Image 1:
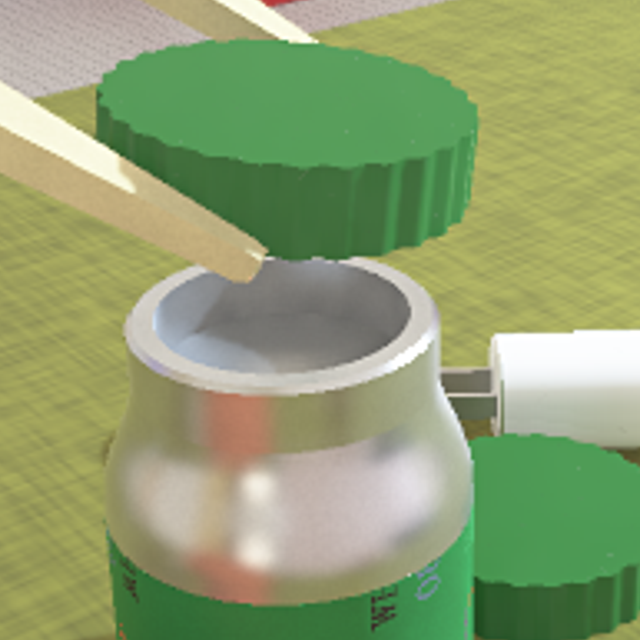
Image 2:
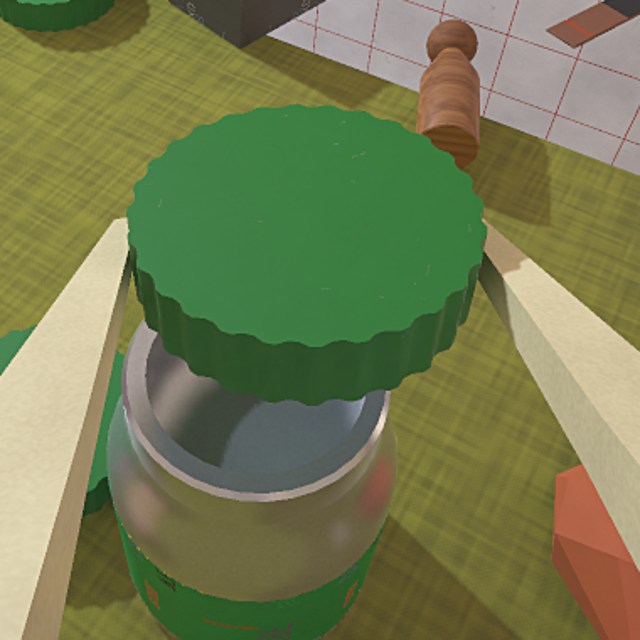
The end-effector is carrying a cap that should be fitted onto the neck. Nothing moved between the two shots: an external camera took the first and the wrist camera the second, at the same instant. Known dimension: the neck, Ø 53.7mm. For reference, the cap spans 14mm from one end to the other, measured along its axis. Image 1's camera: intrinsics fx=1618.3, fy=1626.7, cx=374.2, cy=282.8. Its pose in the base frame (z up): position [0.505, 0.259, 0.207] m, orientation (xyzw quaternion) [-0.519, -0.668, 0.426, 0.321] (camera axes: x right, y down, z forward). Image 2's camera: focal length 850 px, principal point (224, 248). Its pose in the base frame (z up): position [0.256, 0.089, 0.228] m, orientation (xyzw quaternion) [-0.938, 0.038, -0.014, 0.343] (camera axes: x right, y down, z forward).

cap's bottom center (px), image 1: (283, 182)
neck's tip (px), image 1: (282, 312)
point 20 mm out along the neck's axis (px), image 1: (277, 203)
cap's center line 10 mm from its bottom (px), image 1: (287, 122)
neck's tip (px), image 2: (255, 370)
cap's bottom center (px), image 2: (301, 267)
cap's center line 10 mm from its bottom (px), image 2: (303, 226)
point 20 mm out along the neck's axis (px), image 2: (258, 311)
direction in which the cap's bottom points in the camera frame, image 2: [0.04, 0.71, 0.70]
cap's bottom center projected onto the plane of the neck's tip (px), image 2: (292, 351)
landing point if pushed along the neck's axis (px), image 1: (290, 335)

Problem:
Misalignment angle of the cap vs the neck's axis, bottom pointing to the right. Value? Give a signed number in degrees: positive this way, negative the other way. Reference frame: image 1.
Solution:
-5.7

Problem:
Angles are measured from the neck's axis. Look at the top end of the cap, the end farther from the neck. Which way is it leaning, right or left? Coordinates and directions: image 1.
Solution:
Right

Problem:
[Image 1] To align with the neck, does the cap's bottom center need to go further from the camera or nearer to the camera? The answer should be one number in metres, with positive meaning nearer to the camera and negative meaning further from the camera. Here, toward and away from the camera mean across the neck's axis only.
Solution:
-0.0087

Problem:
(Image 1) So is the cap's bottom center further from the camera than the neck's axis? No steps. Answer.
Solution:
no

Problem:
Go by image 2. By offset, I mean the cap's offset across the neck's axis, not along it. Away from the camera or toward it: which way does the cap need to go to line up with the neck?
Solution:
toward

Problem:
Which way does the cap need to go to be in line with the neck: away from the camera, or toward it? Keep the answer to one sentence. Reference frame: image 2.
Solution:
It needs to go toward the camera.
